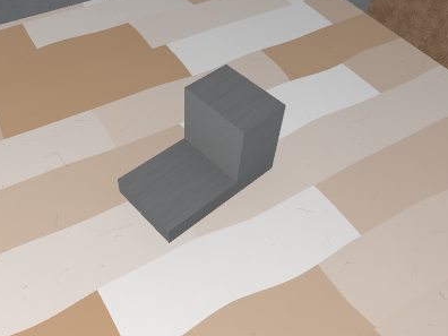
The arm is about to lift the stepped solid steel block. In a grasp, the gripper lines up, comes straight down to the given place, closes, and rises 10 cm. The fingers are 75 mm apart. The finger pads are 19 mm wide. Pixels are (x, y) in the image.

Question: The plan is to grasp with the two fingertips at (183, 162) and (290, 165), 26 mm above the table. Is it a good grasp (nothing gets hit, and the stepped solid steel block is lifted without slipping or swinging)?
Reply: No
